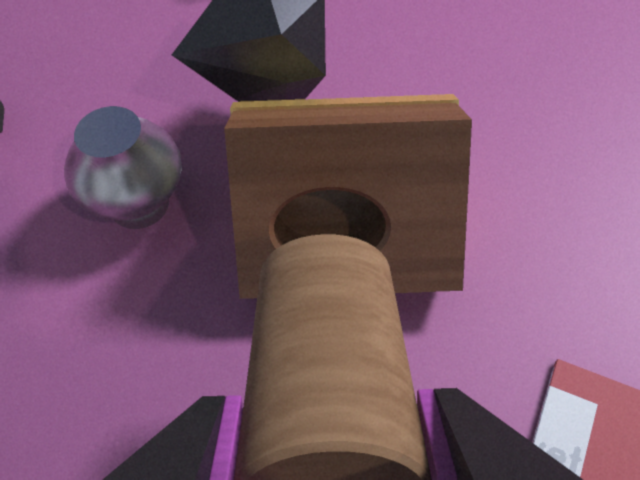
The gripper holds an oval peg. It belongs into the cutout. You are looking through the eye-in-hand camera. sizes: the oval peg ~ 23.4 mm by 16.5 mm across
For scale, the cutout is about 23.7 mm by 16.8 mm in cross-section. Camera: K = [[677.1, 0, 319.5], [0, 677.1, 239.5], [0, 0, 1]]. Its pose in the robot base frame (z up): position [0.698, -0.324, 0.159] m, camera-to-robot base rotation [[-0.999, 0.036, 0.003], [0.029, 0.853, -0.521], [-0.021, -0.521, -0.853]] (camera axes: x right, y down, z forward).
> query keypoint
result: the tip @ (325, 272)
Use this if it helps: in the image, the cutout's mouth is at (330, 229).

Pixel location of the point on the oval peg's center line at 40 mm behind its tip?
(330, 431)
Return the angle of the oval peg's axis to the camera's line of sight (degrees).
31 deg
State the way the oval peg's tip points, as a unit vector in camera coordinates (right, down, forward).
[-0.01, -0.47, 0.88]
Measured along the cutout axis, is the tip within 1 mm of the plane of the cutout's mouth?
No
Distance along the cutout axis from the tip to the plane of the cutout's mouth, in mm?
20.9 mm
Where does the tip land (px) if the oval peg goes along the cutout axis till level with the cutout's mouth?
(323, 229)
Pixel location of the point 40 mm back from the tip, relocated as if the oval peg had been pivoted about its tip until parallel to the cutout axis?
(330, 408)
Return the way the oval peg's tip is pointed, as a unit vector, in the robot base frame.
[0.00, -0.86, -0.51]
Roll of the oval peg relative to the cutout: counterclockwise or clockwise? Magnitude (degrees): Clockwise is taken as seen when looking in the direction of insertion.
0 deg
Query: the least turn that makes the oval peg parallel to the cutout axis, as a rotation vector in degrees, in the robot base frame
[5, 0, 0]
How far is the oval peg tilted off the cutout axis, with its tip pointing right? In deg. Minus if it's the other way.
0
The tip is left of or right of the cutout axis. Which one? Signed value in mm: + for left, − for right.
1.4
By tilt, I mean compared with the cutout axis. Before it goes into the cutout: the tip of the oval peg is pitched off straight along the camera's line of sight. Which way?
Toward the lens
